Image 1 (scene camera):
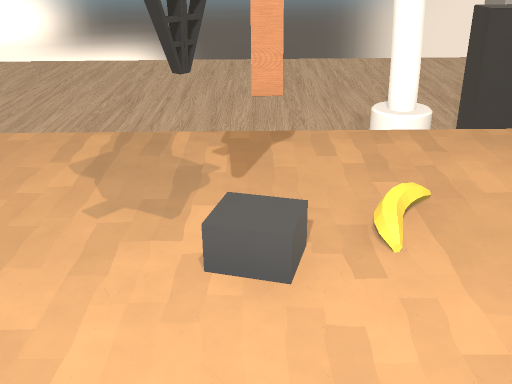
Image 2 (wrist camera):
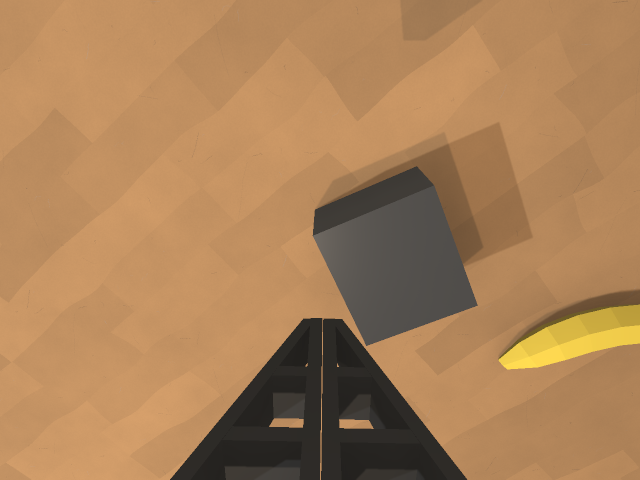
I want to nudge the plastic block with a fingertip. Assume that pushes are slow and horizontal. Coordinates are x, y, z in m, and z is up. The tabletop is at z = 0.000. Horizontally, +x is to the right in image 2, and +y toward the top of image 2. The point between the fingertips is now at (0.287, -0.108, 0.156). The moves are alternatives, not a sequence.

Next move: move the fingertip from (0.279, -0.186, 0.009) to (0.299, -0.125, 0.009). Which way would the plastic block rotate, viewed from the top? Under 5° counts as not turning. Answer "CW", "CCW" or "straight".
CW

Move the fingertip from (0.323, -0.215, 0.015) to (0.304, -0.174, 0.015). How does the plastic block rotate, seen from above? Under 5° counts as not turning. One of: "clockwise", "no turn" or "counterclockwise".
clockwise

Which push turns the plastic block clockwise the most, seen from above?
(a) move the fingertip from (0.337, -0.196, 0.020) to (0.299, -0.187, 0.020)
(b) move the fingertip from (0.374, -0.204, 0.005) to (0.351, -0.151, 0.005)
(a)

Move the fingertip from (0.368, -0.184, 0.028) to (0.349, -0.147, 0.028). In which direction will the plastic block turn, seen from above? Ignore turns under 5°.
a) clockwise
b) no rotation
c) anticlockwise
c

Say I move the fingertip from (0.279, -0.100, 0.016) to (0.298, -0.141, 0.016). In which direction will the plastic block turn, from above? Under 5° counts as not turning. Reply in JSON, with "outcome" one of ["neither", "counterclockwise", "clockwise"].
{"outcome": "counterclockwise"}

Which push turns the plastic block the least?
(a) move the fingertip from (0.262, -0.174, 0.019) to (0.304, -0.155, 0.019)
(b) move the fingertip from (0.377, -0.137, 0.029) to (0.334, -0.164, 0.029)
(a)

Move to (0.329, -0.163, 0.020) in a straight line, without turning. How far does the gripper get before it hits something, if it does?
About 0.127 m

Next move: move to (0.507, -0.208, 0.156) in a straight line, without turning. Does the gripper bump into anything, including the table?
No.

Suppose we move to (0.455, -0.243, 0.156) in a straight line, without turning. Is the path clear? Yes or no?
Yes
